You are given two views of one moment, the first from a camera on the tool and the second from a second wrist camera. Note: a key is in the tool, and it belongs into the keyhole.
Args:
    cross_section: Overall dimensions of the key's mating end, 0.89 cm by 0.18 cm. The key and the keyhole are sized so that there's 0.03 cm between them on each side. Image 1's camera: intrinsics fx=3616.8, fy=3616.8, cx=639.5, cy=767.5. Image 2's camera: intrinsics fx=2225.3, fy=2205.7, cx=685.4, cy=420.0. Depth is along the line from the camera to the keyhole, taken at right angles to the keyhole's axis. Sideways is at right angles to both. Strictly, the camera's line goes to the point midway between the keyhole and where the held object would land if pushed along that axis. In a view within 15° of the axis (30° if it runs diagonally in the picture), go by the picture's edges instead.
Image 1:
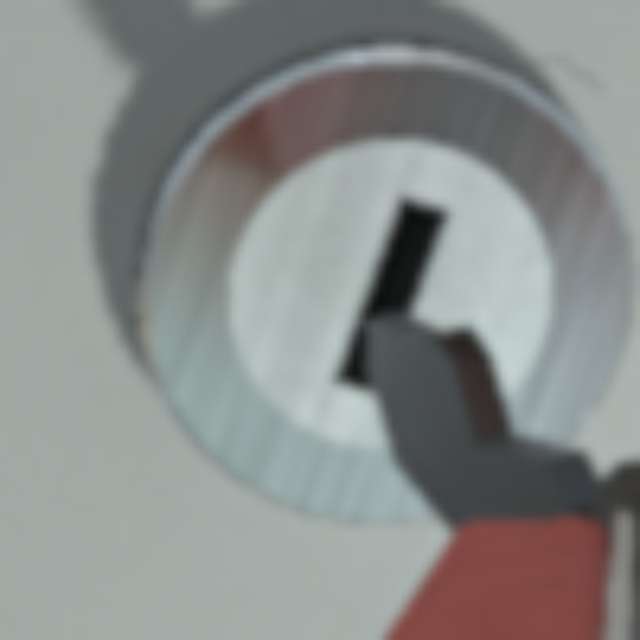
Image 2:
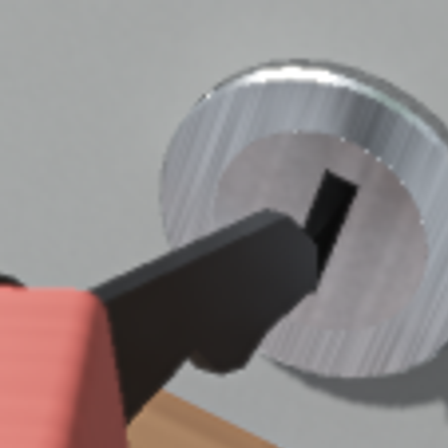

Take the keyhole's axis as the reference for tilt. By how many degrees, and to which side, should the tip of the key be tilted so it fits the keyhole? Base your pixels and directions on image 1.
12° to the right

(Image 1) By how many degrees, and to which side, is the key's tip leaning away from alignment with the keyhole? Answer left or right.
12 degrees, left

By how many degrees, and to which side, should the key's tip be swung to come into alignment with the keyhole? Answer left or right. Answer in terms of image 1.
12 degrees, right

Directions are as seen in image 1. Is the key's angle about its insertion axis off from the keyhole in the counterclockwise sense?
Yes.

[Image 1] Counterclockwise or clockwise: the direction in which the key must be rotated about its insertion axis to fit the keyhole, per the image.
clockwise

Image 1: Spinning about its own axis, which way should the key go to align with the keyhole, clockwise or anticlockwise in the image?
It should go clockwise.

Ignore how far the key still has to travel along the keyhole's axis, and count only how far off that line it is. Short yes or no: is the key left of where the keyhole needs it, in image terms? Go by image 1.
Yes

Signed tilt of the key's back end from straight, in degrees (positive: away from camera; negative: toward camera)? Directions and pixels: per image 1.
+11°

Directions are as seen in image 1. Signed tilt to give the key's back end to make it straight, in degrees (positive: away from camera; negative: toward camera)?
-11°
